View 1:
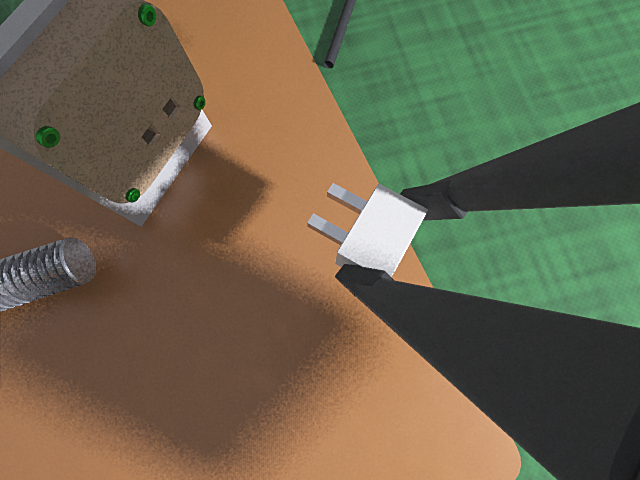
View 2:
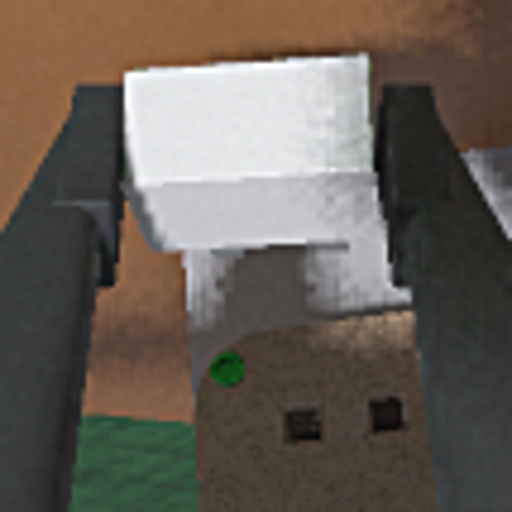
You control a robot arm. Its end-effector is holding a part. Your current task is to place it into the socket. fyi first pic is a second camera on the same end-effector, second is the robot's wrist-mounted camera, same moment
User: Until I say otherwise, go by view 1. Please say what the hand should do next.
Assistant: Tilt the part's back end 2 degrees toward the top of the picture, pivoting on its leading end. Twist it 4 degrees counterclockwise, as seen from its back end. Move the part 0.7 mm toward the top of the picture and 2.1 mm to the near side. Then slide it straight in.
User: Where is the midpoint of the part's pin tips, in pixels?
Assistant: [320, 204]
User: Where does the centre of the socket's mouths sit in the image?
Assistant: [160, 122]
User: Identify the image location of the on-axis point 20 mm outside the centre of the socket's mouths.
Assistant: [209, 146]
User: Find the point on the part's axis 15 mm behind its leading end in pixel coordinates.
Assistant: [362, 227]
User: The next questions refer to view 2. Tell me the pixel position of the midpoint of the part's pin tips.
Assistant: [281, 239]
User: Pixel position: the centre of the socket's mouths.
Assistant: [344, 418]
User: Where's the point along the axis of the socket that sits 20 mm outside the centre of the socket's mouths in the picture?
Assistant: [327, 374]
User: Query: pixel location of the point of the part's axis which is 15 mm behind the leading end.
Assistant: [264, 181]
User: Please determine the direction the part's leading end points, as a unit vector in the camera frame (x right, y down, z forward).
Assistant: [0.13, 0.54, 0.83]
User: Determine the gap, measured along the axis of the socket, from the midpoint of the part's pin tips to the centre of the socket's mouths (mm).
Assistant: 61.5
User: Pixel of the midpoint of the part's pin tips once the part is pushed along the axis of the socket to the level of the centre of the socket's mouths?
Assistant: [343, 403]
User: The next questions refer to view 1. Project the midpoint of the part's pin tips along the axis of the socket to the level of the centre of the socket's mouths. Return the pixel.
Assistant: [164, 126]
